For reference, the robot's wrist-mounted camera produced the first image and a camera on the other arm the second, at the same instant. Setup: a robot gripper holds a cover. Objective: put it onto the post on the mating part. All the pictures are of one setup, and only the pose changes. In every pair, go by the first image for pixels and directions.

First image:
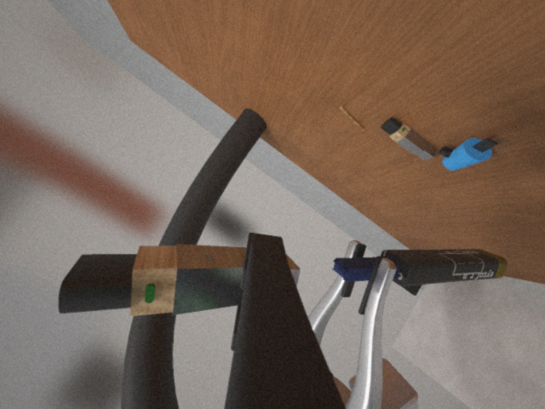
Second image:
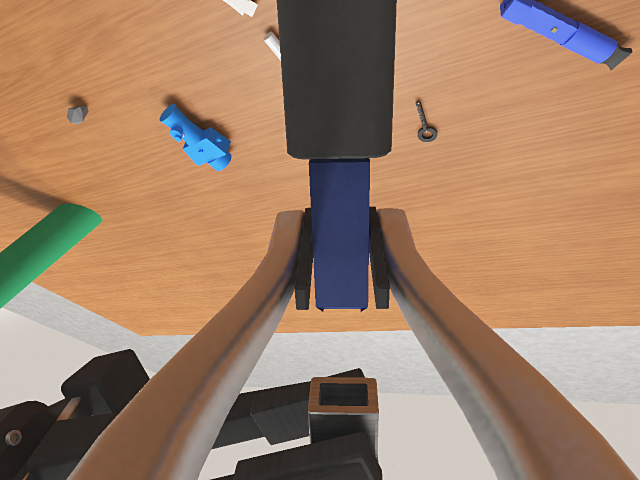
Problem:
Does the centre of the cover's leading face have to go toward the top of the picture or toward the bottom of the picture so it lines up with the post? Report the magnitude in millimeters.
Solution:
0.0 mm
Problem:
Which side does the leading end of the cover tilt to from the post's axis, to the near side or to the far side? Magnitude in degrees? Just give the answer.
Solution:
0 degrees
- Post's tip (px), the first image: (339, 269)
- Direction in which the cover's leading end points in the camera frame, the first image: [0.92, 0.08, 0.38]

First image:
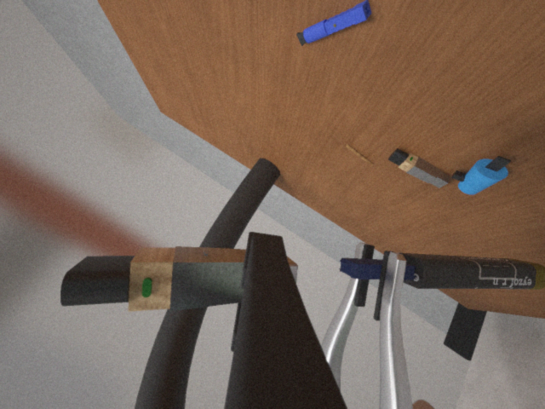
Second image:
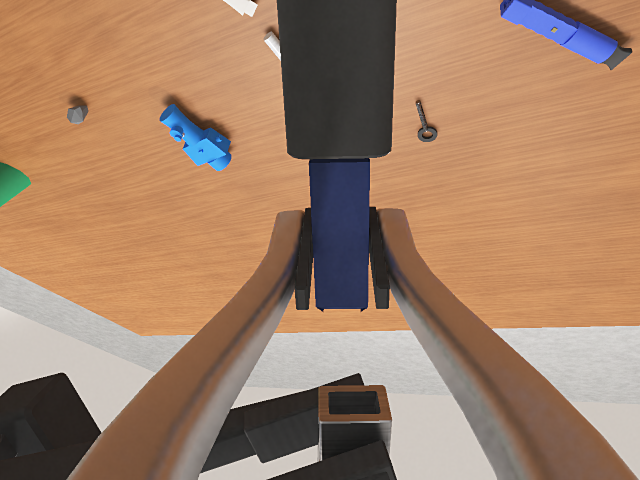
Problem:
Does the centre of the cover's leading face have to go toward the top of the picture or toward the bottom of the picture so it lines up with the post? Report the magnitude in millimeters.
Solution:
Up, 2.3 mm
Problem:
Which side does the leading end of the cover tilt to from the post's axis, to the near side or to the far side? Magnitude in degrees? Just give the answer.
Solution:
Far side, 1 degree
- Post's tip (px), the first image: (345, 267)
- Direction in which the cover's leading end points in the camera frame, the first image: [0.95, 0.06, 0.31]

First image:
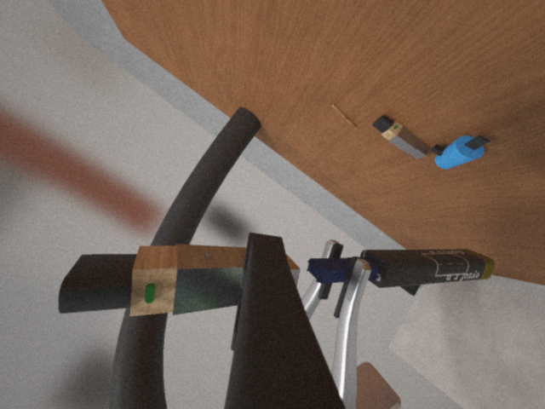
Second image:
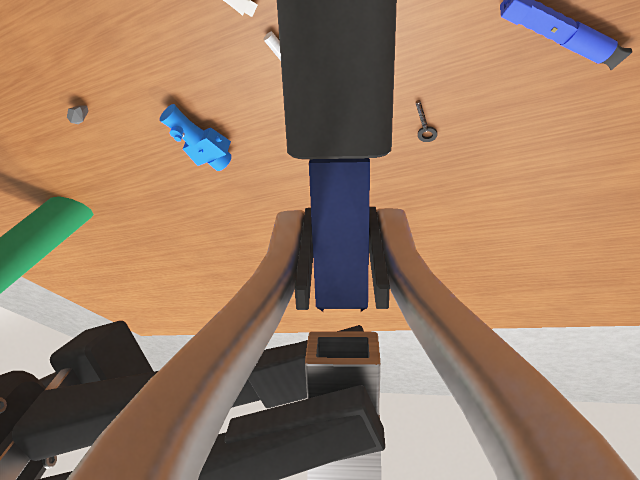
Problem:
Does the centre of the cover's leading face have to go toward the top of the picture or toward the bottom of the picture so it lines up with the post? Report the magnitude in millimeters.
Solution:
0.0 mm
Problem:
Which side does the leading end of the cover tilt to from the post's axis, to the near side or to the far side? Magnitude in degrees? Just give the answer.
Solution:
0 degrees
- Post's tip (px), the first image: (312, 270)
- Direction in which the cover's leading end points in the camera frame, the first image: [0.92, 0.08, 0.38]

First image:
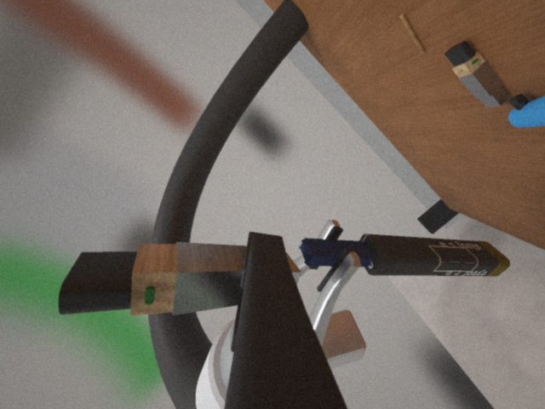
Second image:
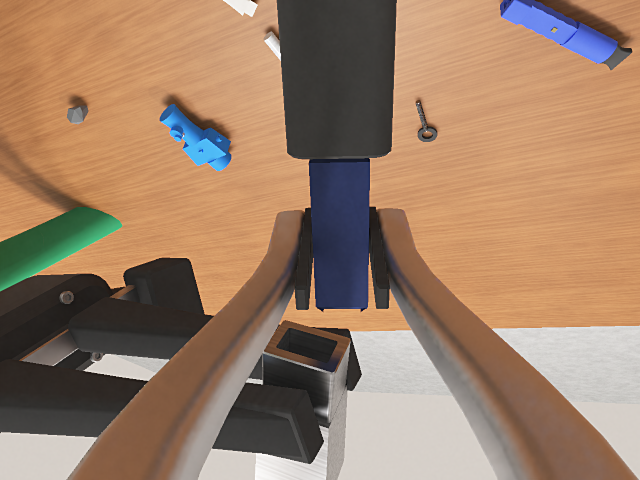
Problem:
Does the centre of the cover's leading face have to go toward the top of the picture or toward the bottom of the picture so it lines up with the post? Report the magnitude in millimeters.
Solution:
Up, 8.5 mm
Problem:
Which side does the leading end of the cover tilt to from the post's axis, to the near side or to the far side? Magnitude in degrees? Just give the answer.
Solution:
Far side, 5 degrees
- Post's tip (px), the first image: (303, 251)
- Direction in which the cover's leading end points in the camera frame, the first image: [0.92, 0.08, 0.38]

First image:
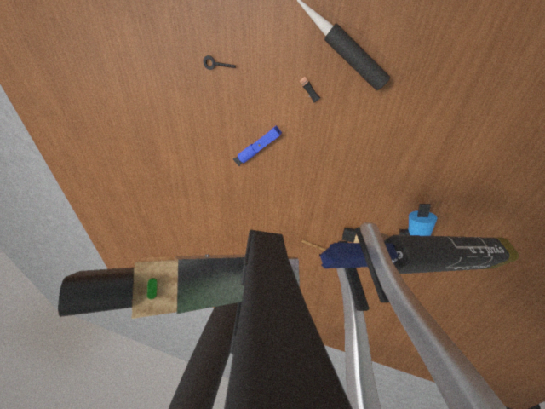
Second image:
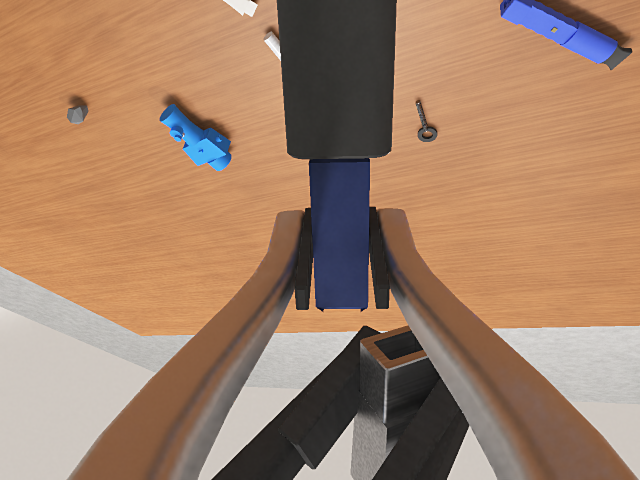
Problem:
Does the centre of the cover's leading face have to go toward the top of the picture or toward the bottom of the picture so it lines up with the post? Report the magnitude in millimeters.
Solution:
Up, 5.4 mm
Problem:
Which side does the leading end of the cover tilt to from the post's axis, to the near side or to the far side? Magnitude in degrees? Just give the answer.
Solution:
Far side, 1 degree
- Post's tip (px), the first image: (326, 256)
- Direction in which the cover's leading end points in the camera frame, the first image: [0.91, 0.04, 0.41]
